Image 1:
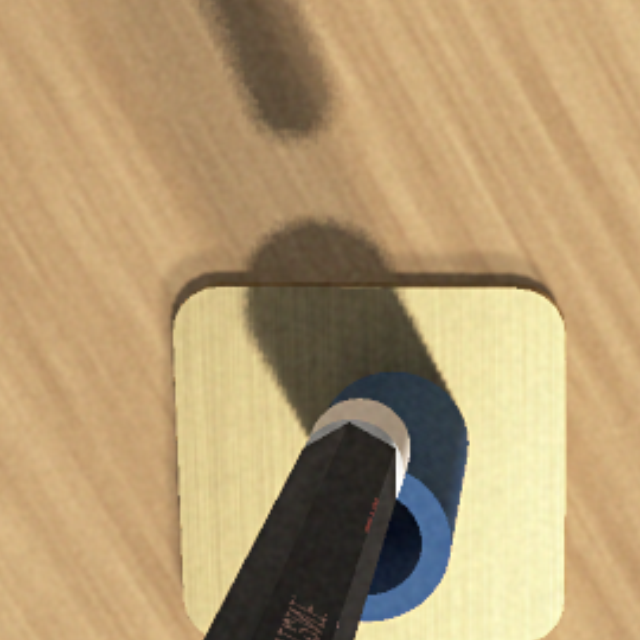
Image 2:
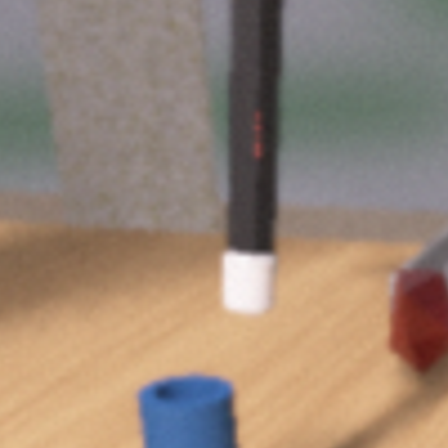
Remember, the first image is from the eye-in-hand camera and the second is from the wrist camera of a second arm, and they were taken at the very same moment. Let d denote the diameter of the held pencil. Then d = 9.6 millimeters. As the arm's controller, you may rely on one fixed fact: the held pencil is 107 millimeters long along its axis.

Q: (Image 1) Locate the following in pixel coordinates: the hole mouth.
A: [365, 542]

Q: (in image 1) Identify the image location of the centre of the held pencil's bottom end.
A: [360, 445]

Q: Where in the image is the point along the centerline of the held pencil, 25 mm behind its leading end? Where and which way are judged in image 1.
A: [332, 517]

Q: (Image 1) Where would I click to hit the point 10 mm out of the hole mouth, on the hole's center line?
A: [354, 582]

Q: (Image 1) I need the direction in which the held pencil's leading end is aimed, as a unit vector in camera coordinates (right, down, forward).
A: [-0.03, -0.11, 0.99]

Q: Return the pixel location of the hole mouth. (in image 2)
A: [185, 390]

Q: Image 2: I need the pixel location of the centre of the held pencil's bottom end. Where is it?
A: [249, 310]

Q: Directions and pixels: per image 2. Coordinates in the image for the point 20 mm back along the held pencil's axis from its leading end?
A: [252, 198]

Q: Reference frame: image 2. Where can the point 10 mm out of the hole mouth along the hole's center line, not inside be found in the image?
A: [180, 337]

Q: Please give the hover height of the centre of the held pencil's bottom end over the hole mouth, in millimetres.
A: 12.1

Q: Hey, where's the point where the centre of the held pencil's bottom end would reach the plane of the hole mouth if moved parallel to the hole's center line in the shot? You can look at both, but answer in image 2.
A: [254, 372]

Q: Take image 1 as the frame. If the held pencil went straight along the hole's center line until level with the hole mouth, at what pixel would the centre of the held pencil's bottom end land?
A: [374, 404]

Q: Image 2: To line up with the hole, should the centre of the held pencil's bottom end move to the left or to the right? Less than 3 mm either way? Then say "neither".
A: left

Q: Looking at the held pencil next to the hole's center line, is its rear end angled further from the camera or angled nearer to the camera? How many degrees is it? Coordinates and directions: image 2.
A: 2.7 degrees further

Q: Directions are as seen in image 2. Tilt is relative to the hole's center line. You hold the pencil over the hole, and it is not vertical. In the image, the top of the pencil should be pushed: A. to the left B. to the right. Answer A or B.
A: A

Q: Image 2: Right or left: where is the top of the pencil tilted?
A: right

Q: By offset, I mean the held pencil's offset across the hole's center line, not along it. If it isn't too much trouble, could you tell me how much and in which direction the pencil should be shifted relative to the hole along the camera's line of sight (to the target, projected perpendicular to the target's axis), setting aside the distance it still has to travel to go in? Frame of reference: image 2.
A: 7.6 mm toward the camera

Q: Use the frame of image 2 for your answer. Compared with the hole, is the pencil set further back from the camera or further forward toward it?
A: Further back
